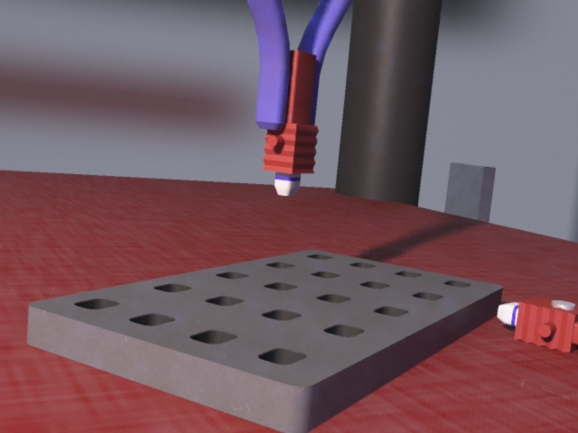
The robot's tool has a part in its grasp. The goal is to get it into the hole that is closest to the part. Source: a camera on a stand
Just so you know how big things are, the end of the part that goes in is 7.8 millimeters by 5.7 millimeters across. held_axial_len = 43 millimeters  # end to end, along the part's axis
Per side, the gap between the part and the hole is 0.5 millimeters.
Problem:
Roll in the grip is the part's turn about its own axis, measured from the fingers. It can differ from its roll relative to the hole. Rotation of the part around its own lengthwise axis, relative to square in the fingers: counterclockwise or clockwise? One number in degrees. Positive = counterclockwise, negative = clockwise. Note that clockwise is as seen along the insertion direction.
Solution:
0

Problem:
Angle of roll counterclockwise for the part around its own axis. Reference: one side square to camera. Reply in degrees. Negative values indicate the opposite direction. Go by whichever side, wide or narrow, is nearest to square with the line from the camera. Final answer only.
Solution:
-31

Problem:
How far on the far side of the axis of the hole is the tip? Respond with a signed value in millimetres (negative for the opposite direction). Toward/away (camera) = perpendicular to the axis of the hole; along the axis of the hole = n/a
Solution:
0.2
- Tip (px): (286, 195)
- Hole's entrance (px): (280, 265)
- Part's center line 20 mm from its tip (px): (292, 129)
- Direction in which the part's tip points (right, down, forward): [-0.09, 0.99, 0.12]
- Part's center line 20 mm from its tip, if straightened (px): (292, 129)
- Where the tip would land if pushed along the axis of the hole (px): (279, 265)
